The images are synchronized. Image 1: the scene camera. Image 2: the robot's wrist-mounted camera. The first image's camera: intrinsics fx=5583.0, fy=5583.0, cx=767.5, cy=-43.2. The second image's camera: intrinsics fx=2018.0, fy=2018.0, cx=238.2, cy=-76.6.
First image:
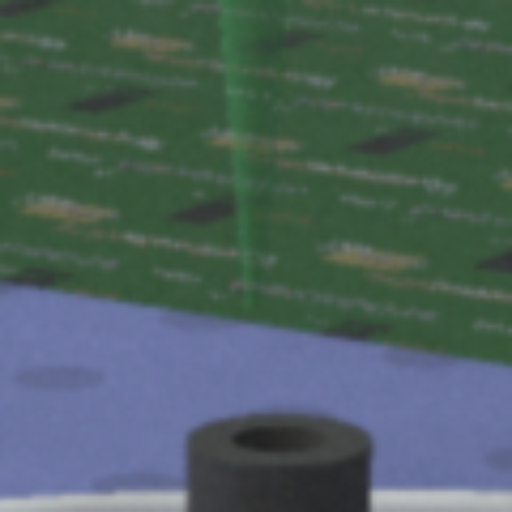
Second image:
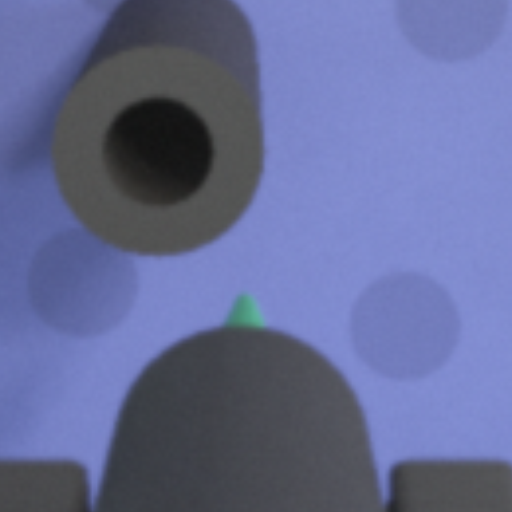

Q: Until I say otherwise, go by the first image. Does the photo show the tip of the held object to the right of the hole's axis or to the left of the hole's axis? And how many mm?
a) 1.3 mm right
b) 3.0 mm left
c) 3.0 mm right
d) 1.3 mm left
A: b
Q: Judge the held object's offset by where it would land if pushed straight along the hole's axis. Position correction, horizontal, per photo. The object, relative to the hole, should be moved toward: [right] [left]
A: Right
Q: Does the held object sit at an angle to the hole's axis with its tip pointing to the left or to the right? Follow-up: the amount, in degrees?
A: 0.8 degrees right
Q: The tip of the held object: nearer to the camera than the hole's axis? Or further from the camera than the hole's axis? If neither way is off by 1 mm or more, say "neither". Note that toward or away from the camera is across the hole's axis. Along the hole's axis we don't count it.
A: Further
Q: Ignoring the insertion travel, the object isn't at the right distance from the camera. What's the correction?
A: Bring it closer to the camera.
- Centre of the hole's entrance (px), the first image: (279, 439)
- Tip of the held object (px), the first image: (255, 307)
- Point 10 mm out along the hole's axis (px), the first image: (280, 355)
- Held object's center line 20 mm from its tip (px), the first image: (254, 143)
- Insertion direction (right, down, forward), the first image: [-0.03, 0.98, 0.20]
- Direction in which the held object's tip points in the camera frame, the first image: [-0.02, 0.97, 0.25]
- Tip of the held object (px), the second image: (244, 304)
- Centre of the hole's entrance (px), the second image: (158, 152)
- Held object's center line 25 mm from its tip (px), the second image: (243, 367)
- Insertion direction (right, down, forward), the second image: [0.00, -0.07, 1.00]
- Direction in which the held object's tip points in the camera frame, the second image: [0.01, -0.02, 1.00]
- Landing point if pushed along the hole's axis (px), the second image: (244, 273)
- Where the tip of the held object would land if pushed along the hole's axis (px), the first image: (254, 403)
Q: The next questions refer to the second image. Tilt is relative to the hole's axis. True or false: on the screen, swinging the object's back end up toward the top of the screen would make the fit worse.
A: True
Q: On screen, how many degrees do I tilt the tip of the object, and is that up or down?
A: 3.1°, up
